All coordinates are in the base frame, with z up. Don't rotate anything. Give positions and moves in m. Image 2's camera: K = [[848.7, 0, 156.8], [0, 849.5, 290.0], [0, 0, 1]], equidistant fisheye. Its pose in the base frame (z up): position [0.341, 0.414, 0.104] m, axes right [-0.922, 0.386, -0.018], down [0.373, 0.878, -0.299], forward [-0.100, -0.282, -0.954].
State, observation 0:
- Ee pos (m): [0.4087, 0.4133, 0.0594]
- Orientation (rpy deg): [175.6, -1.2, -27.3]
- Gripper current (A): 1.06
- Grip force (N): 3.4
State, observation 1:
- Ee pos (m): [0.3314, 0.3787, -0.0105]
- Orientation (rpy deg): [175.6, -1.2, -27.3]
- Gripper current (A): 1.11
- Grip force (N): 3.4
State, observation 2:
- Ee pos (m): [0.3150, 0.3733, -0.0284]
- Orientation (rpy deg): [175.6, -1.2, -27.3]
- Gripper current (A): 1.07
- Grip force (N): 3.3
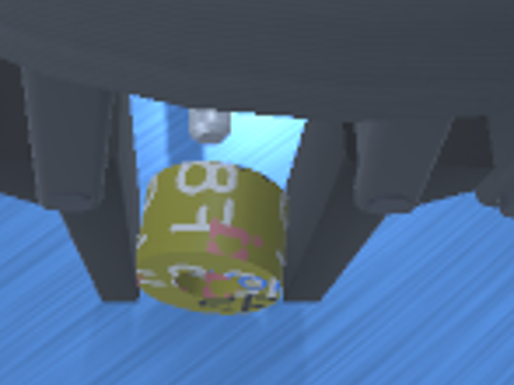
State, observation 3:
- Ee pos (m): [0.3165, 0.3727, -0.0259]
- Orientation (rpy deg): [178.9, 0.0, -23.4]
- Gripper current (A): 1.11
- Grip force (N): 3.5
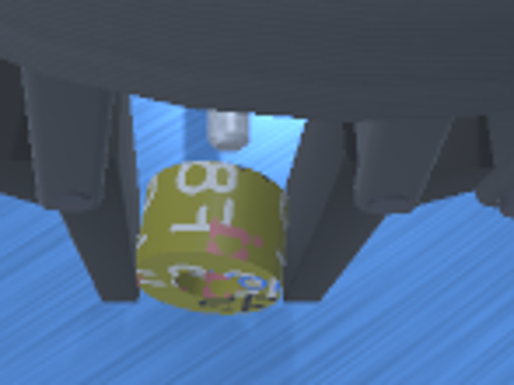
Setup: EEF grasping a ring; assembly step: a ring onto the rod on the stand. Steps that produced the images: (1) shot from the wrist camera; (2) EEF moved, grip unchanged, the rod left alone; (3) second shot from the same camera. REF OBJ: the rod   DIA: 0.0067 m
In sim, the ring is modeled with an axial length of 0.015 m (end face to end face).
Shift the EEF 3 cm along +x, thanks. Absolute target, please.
[0.3465, 0.3727, -0.0259]

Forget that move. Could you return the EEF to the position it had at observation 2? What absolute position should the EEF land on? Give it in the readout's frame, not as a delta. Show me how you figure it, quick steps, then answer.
Now at [0.3165, 0.3727, -0.0259]
Move by [-0.0015, 0.0006, -0.0025]
x: 0.3165 - 0.0015 = 0.3150
y: 0.3727 + 0.0006 = 0.3733
z: -0.0259 - 0.0025 = -0.0284
Answer: [0.3150, 0.3733, -0.0284]

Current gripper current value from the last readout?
1.11 A
